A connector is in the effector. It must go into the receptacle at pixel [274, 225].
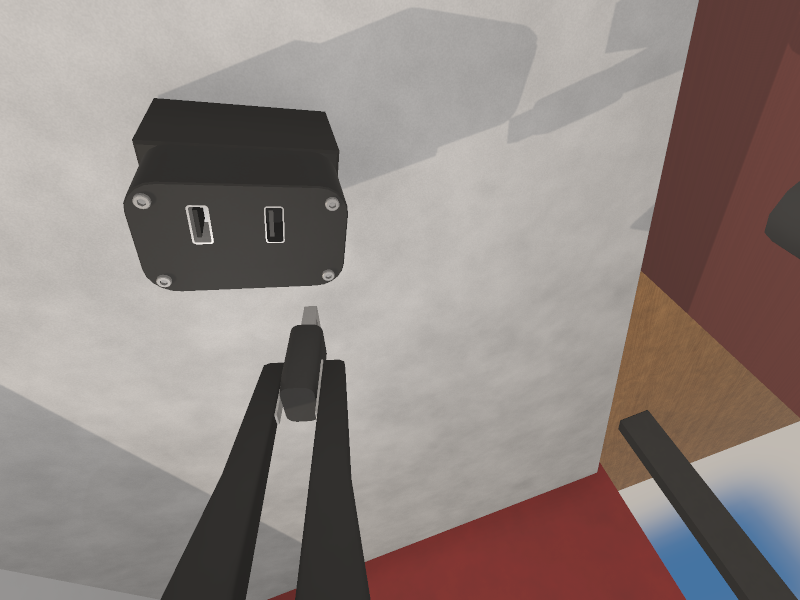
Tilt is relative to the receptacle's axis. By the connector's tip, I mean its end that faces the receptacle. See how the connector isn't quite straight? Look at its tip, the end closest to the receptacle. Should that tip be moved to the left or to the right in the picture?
Left

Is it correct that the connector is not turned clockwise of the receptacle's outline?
Yes

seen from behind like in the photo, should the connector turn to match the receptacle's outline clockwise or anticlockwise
clockwise

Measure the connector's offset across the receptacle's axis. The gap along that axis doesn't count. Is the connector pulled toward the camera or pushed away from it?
pushed

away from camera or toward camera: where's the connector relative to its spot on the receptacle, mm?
away from camera, 34 mm

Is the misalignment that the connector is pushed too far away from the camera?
Yes

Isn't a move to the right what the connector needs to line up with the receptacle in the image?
No

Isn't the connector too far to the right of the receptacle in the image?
Yes

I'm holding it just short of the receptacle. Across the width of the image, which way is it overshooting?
To the right.

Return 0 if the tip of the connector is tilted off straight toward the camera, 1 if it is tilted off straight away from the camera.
1

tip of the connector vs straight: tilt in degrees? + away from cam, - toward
+3°
